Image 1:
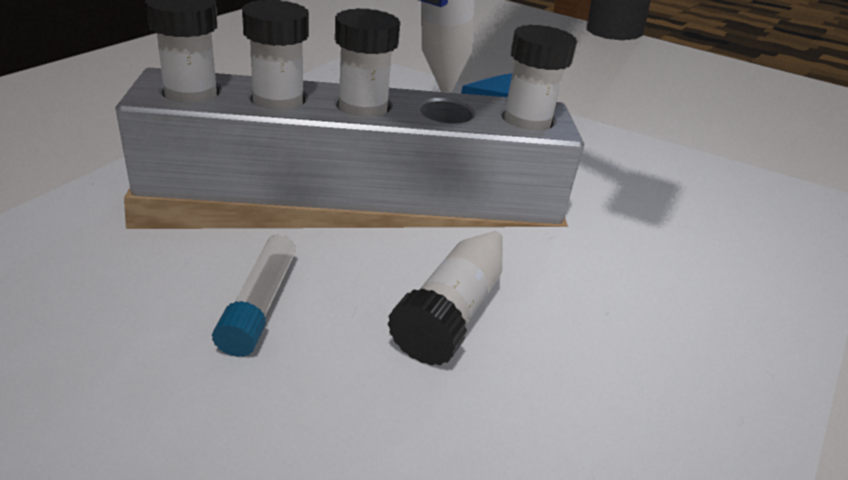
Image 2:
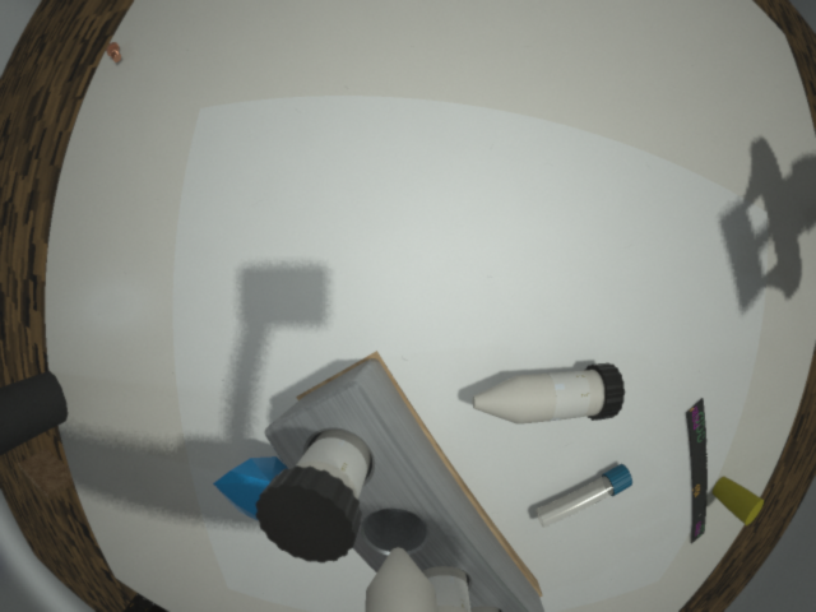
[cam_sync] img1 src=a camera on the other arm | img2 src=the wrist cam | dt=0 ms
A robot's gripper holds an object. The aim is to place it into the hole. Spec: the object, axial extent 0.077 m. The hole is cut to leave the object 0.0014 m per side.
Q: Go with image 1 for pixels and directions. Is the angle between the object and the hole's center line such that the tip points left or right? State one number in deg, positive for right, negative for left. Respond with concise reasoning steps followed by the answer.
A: Tip at (446,90)
30 mm back along its center line: (447,31)
If it were straight, that would be at (454,30)
The difference has a component of 6.9 px left
At about 2.12 px/mm, that's 6.9 / 2.12 = 3.3 mm
Its tail end leans asin(3.3 / 30) = 6° that way, so its tip points right
=> 6
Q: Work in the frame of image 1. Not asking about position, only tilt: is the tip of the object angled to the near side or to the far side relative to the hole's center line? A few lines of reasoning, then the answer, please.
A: If it were straight, the object would be seen about 67° from end-on
It's seen about 63° from end-on
Its tail end leans 67 - 63 = 4° to the near side, so its tip points to the far side
=> far side
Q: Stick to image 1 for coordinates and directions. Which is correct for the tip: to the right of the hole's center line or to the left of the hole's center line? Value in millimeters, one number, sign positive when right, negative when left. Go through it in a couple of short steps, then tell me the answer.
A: Tip at (446,90), hole at (446,110)
Gap along the axis ≈ 11.7 mm
Pushed straight in, it lands at (443,111)
Its miss has a component of 3.0 px left
Scale that way ≈ 1.96 px/mm
Offset = 3.0 / 1.96 = 1.5 mm
=> -1.5
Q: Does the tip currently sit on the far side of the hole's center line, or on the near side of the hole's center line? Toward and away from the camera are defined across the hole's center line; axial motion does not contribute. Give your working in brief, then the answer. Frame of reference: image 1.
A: Image 1: tip at (446,90), hole at (446,110)
Image 2: tip at (398,552), hole at (394,533)
Let g be the gap along the axis, d the offset away from image 1's camera, and s the offset to the right in image 1
s ≈ -1.5 mm
In image 1 it looks 9.8 mm out along the axis: 0.91 g + 0.42 d = 9.8
In image 2 it looks 2.3 mm across the axis (right is positive): -0.86 d - 0.51 s = 2.3
Solving: g = 11.6 mm, d = -1.8 mm
=> near side
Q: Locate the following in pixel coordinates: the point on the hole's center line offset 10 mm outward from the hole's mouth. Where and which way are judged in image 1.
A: (449,92)
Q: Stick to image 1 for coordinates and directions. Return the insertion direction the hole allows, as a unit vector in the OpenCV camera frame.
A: [-0.11, 0.80, 0.59]
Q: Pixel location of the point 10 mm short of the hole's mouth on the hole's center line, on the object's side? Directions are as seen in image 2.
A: (392,548)
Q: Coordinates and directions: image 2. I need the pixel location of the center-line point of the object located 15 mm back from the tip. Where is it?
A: (399,579)
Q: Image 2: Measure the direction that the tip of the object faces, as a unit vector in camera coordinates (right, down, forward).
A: [-0.08, -0.10, 0.99]
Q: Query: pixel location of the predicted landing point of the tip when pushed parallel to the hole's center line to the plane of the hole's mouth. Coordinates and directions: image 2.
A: (400,534)
